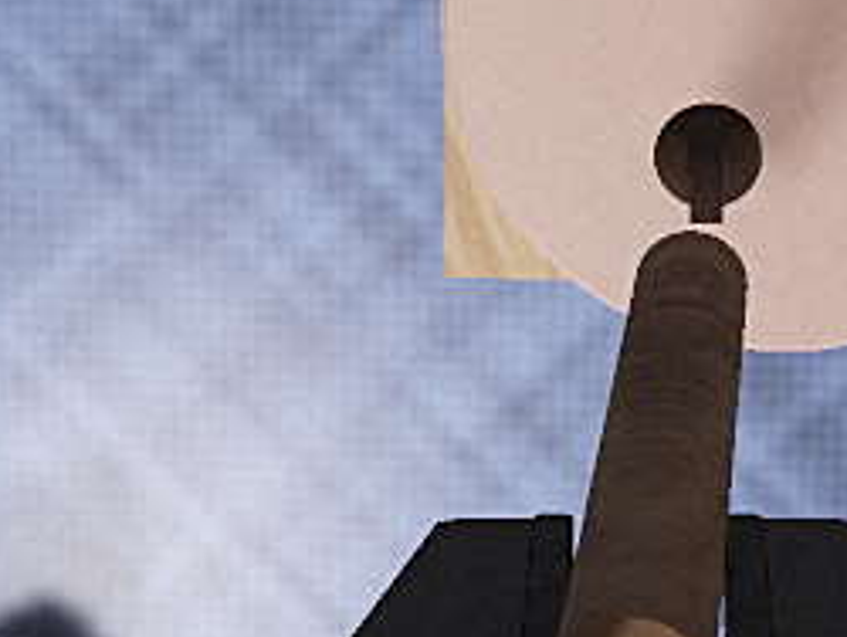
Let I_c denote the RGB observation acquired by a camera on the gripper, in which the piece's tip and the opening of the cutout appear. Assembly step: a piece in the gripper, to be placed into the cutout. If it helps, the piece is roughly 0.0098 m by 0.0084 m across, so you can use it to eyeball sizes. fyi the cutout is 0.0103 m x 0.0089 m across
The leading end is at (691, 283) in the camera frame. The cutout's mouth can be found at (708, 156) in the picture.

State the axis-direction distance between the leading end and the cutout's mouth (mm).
21.3
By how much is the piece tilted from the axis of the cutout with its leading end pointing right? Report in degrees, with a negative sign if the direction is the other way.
+4
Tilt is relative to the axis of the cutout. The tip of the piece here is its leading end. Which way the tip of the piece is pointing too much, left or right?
It points too much to the right.
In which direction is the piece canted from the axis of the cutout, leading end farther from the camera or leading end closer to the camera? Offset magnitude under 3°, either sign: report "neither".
neither
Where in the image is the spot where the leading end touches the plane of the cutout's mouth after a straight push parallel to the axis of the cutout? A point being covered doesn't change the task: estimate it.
(687, 201)
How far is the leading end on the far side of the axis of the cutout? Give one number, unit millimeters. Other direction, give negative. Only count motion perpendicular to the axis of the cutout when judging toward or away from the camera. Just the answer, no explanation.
+3.7
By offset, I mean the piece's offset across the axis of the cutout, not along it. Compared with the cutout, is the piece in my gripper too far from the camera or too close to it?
It's too far from the camera.
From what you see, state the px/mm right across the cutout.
12.3
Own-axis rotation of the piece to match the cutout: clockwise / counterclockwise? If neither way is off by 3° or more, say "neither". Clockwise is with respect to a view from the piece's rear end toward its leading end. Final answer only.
neither
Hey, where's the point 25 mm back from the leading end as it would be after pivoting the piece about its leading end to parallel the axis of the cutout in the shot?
(698, 404)
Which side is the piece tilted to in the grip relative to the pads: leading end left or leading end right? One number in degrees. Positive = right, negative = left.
+4
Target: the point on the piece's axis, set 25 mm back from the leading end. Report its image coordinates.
(673, 404)
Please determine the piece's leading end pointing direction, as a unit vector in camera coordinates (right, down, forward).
[0.06, -0.34, 0.94]
